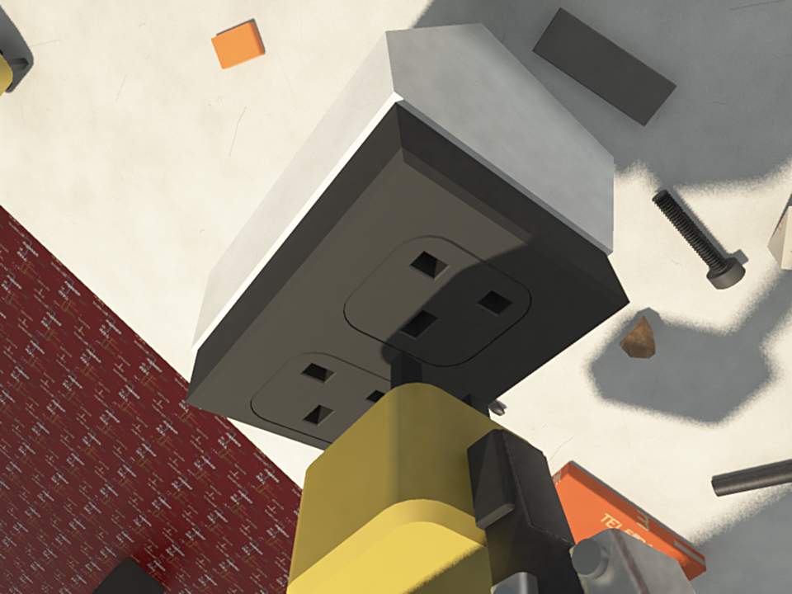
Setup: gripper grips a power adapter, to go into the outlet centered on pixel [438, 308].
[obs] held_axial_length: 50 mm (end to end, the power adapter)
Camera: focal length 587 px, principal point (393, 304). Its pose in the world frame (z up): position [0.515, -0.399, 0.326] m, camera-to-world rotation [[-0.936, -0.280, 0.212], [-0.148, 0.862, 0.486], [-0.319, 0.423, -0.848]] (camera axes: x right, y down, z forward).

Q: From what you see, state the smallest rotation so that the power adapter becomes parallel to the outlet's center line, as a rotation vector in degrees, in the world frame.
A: [-8, -5, -2]

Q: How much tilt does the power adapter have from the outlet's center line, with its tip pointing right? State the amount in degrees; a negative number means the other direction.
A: +3

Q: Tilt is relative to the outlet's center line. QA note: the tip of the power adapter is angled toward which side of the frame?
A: Right

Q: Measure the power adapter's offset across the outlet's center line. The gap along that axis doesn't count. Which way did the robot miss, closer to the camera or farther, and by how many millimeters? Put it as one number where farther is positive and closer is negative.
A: +17.2 mm

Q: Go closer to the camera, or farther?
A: Closer.

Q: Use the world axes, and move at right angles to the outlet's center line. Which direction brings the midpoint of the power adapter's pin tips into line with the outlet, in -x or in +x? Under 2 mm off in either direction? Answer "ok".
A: -x

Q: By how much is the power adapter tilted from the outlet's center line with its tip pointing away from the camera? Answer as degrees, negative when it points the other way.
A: +9

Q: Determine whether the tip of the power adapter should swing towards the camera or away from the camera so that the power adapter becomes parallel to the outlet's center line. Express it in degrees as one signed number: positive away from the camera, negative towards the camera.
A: -9
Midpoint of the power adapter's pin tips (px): (416, 403)
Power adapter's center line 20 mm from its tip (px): (418, 466)
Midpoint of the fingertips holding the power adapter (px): (417, 515)
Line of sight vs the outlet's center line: 45°
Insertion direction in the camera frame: [-0.06, -0.70, 0.71]
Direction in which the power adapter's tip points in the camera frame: [0.00, -0.58, 0.81]
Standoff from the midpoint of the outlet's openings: 15.8 mm
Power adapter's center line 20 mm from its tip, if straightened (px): (424, 474)
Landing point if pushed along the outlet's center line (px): (411, 356)
